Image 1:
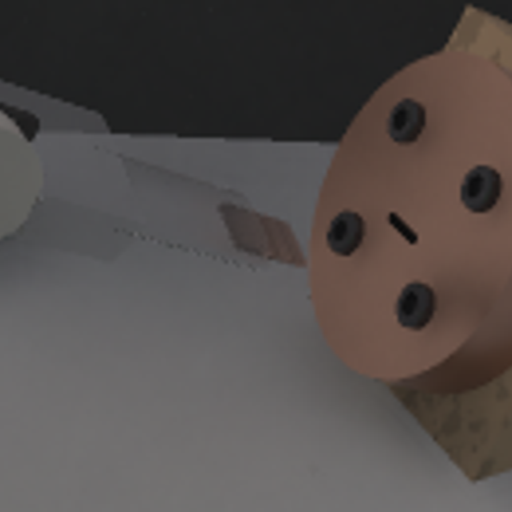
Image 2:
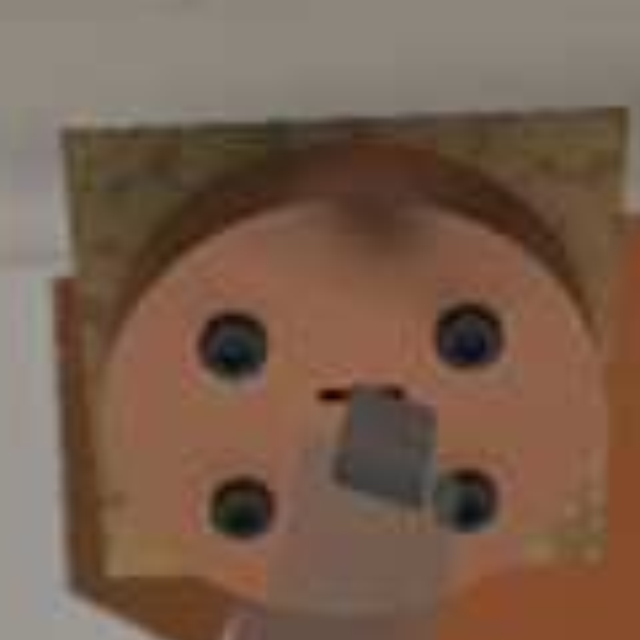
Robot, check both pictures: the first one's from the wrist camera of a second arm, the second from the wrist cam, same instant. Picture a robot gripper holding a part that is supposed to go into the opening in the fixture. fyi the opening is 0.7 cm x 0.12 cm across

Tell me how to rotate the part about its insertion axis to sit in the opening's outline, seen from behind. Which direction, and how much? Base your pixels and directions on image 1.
Counterclockwise, 19 degrees

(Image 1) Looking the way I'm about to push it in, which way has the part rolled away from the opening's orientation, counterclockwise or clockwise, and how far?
Clockwise, 19°.

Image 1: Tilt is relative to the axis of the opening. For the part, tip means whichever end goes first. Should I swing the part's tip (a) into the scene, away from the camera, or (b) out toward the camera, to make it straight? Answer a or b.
b

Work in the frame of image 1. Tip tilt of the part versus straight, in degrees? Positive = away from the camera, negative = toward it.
+10°

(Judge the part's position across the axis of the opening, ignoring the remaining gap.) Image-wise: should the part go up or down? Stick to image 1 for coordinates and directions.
Up

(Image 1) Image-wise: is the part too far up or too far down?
Too far down

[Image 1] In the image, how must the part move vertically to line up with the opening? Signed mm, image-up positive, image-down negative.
+5.7 mm

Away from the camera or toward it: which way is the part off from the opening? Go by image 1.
away

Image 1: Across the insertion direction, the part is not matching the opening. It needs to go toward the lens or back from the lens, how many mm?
Toward the lens, 4.0 mm.

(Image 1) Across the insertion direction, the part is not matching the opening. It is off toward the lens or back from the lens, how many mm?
Back from the lens, 4.0 mm.
